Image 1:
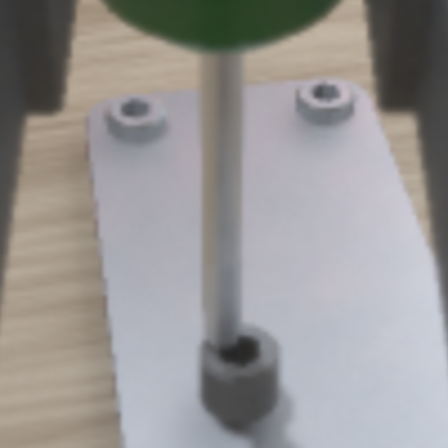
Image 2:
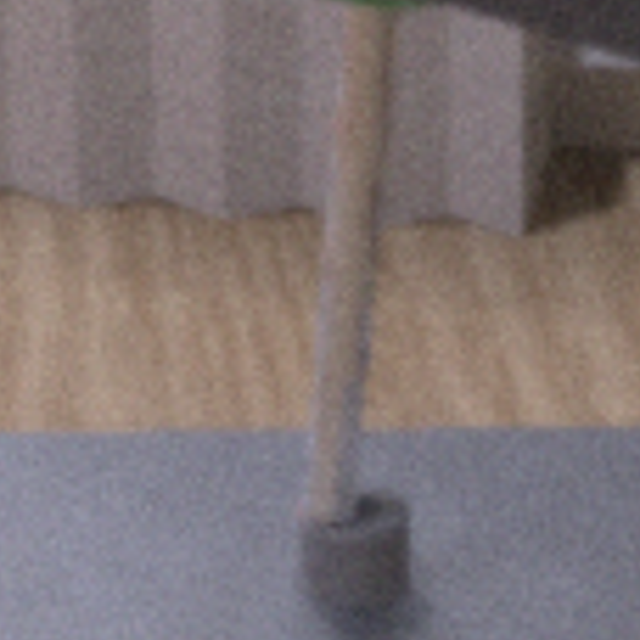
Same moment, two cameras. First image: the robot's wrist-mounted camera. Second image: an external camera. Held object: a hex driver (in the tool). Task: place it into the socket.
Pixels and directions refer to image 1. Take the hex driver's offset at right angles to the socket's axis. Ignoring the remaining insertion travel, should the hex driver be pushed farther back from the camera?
No.
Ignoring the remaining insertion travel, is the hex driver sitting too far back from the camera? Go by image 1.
Yes.
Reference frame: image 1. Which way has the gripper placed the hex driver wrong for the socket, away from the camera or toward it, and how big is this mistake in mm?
Away from the camera, 1.4 mm.
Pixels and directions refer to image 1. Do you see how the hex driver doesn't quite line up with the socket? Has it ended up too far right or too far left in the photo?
It's ended up too far left.
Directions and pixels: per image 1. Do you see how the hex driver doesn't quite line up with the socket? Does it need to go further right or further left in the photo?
It needs to go further right.
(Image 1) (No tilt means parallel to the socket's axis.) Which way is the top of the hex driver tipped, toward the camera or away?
toward
